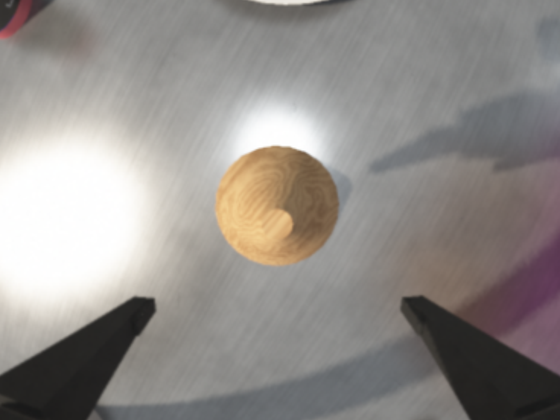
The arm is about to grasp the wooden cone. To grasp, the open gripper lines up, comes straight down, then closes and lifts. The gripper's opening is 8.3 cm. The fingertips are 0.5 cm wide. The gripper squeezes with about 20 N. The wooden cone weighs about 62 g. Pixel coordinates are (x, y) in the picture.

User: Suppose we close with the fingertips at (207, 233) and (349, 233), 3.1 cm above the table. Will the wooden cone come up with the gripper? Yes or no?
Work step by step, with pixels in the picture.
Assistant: Way in: clear.
The fingers overlap it by 1.7 cm from their tips.
They meet a corner or a slope.
That's too steep for friction to hold.
Answer: No
